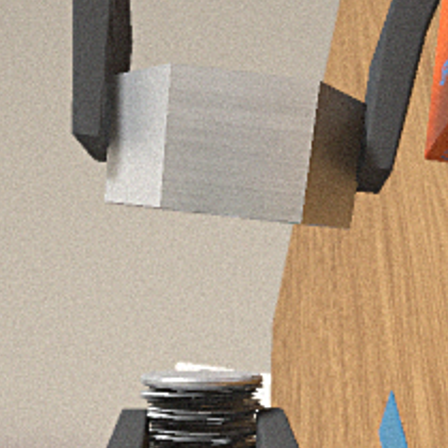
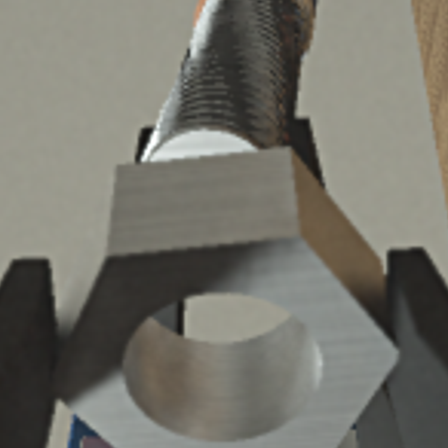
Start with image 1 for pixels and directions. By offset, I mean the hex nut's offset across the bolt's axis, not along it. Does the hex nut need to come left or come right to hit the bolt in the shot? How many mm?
Left, 5 mm
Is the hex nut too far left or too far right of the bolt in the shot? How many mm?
Right, 5 mm
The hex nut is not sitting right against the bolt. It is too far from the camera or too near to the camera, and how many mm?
Too far from the camera, by 1 mm.
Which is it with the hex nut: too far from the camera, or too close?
Too far from the camera, 1 mm.
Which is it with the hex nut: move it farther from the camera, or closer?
Move it closer to the camera, 1 mm.
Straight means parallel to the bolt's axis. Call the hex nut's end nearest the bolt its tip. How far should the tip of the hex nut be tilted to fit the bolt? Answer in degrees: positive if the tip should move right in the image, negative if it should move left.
+6°
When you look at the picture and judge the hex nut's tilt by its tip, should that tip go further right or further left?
The tip should go further right.
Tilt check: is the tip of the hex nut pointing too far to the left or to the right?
left
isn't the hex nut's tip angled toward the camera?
no
